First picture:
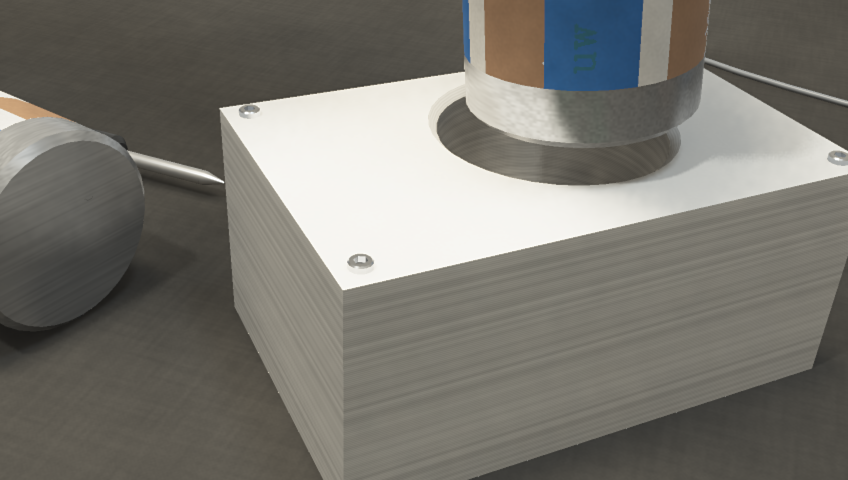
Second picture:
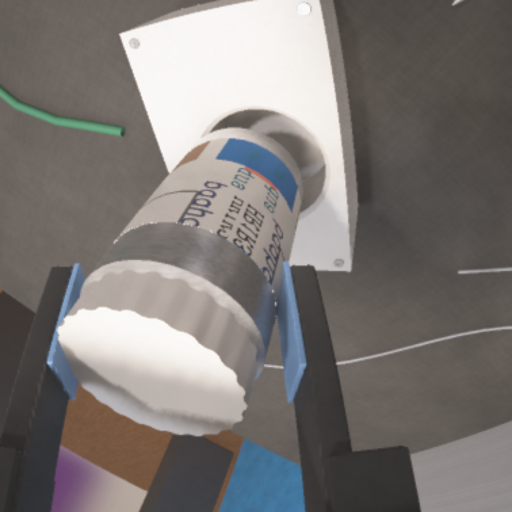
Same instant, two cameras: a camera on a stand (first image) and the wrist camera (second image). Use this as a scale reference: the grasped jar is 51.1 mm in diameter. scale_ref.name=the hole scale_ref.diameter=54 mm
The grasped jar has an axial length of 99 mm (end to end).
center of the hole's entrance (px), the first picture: x=553, y=124
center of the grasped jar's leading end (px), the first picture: x=580, y=102
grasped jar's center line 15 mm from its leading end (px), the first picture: x=582, y=37
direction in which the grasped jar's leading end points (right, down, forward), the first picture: [0.05, 0.86, 0.51]
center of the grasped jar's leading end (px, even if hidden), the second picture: x=241, y=184
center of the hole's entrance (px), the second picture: x=261, y=170
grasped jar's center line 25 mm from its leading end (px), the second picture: x=226, y=215
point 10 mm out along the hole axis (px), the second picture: x=255, y=182
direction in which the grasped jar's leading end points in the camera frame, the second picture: [0.29, -0.62, 0.73]
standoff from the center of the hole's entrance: 8.1 mm
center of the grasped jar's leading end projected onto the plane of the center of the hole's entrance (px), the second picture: x=246, y=174
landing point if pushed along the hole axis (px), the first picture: x=576, y=135

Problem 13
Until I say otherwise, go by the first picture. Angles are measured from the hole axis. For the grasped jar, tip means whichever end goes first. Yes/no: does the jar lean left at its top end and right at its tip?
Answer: yes

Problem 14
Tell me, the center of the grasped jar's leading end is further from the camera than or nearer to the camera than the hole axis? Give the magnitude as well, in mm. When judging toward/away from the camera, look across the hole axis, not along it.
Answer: 4.5 mm nearer

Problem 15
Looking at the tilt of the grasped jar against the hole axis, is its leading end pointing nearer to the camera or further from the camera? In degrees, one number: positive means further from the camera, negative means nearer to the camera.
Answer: -1

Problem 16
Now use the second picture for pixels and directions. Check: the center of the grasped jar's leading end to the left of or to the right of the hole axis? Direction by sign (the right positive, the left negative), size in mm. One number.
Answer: -4.6

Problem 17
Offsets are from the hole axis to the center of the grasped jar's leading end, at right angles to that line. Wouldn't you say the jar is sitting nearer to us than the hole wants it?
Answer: No

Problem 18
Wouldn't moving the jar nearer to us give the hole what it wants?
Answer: Yes
